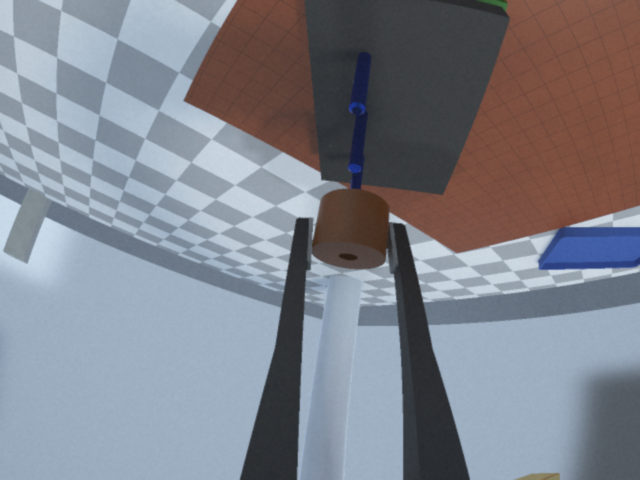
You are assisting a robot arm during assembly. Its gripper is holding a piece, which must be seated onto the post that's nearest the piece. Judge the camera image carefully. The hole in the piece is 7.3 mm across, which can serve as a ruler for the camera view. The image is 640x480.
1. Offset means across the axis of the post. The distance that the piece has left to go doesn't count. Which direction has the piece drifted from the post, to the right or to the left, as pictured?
It has drifted to the right.
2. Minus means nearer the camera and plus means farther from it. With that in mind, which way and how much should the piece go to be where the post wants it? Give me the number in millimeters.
+1.7 mm
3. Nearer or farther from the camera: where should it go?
farther
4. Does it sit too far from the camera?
No.
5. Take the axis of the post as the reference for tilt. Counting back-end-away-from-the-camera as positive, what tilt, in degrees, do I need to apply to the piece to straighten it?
-4 degrees
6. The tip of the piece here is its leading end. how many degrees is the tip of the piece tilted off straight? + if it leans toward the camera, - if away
+4°
